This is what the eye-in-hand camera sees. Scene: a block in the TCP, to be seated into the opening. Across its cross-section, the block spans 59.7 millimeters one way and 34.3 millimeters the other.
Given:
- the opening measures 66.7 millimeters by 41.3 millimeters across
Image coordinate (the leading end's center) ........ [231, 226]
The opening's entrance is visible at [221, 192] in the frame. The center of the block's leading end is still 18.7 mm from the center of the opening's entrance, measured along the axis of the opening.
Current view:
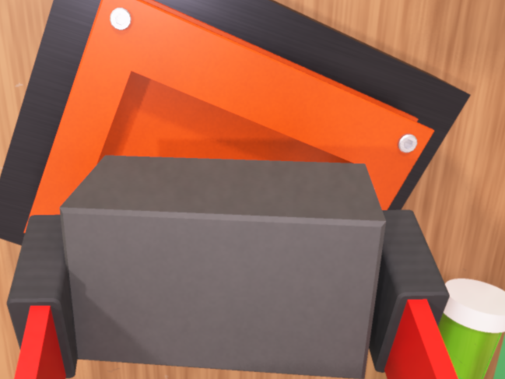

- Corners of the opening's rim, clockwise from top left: [131, 70], [366, 168], [296, 293], [77, 217]
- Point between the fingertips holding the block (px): [221, 253]
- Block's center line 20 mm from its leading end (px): [223, 263]
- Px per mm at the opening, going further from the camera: 3.5
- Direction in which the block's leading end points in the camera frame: [0.13, -0.44, 0.89]
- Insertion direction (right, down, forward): [-0.07, -0.47, 0.88]
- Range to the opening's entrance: 17.1 cm
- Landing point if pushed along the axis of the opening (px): [223, 197]
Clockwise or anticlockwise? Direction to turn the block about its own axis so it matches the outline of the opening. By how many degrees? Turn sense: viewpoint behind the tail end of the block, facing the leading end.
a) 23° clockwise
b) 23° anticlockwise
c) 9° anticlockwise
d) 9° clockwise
a
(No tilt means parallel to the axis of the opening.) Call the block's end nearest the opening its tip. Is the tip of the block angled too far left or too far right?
Too far right
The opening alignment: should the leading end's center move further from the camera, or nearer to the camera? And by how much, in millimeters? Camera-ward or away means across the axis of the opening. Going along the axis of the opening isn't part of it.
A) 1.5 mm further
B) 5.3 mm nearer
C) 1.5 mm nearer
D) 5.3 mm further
C
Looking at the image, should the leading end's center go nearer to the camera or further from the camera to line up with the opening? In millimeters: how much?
1.5 mm nearer
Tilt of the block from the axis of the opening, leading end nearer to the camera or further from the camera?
Further
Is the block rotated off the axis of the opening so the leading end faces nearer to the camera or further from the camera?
Further
